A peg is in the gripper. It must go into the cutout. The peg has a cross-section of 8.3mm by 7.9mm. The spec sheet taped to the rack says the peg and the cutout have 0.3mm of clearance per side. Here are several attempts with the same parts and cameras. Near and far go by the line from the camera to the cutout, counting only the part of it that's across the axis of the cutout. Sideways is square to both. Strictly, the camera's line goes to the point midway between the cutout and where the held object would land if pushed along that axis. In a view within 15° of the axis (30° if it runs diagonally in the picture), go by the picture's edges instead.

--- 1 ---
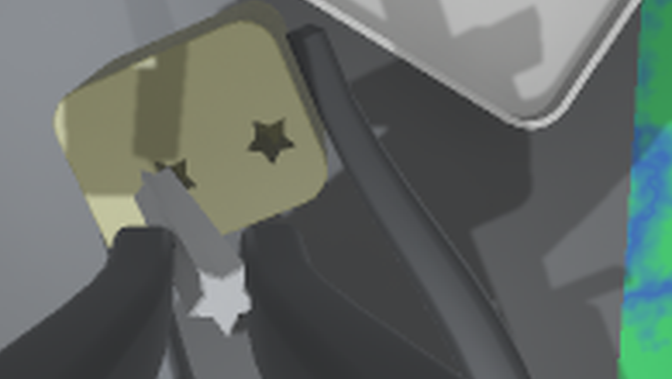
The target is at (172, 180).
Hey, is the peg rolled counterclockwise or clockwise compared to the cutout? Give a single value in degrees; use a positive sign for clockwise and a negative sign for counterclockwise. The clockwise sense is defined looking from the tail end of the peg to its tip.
1
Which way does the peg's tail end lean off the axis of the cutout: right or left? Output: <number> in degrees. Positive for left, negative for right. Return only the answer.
-9
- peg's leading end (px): (156, 187)
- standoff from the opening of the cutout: 7.8 mm

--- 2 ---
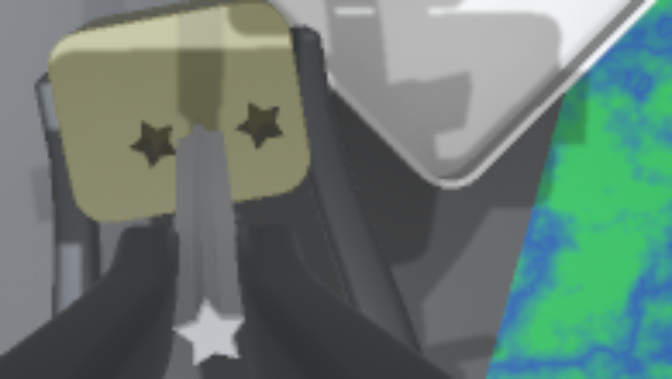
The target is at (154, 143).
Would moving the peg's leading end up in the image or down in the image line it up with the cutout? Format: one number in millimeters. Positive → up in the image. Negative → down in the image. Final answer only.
-1.2
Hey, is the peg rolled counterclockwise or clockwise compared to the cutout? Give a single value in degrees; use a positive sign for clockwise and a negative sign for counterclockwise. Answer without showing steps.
18
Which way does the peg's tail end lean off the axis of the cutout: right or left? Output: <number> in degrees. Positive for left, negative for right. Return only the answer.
-1
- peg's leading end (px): (201, 142)
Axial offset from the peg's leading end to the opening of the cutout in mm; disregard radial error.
Unclear when looking along the axis: about 0 to 21 mm. A look from the side would settle it.

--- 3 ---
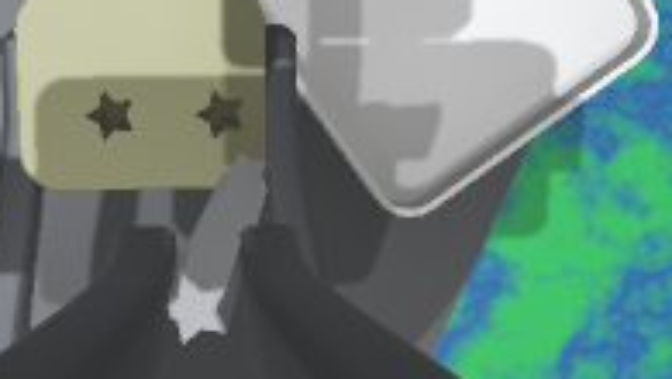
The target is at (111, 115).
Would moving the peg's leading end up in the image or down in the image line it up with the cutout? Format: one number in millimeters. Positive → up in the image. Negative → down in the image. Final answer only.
9.9
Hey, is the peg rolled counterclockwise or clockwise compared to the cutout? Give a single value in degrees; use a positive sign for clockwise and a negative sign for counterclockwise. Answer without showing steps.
0
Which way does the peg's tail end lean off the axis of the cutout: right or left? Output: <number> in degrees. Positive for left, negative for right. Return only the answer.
6
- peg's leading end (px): (247, 173)
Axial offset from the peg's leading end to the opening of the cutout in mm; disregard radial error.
Unclear when looking along the axis: about 0 to 17 mm. A look from the side would settle it.
